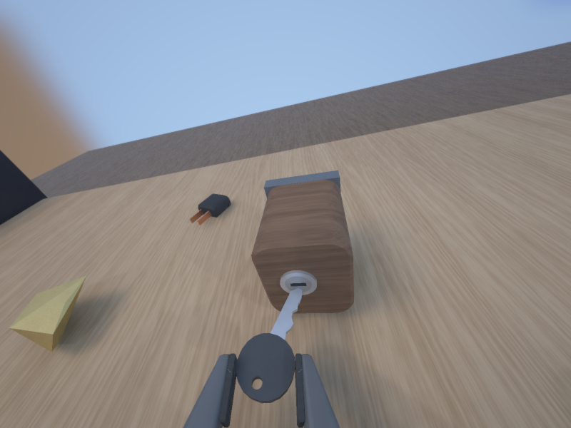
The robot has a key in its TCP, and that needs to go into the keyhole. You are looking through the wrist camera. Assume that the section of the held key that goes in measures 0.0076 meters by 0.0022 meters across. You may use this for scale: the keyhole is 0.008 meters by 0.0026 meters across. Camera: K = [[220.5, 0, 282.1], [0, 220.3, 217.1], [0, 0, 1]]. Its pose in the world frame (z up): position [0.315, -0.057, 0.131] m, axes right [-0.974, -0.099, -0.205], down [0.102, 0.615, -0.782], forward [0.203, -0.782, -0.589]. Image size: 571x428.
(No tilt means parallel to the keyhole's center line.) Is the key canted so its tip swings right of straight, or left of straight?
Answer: Right

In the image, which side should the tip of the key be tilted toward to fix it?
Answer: Left

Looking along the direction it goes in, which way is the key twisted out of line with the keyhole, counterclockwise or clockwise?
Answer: It's twisted 11.9° clockwise out of line.

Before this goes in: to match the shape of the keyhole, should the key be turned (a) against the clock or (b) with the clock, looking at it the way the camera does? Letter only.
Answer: a

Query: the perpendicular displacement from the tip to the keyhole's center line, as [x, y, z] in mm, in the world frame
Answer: [0.2, 0.0, 4.0]

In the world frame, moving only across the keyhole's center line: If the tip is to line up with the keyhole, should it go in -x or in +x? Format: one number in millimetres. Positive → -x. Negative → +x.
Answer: -0.2

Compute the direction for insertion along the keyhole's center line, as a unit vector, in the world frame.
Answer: [0.00, -1.00, 0.00]

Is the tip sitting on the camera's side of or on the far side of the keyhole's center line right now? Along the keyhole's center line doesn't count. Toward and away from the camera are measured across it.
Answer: Far side

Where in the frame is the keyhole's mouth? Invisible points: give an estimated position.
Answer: [298, 284]

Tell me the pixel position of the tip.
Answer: [299, 290]

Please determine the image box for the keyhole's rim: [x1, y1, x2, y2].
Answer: [290, 282, 306, 286]

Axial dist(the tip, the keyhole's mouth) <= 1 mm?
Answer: Yes

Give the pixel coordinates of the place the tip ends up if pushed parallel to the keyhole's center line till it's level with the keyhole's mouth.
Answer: [300, 289]

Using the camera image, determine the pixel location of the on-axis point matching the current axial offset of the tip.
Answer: [298, 285]

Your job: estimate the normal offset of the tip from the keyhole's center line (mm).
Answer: 4.0 mm
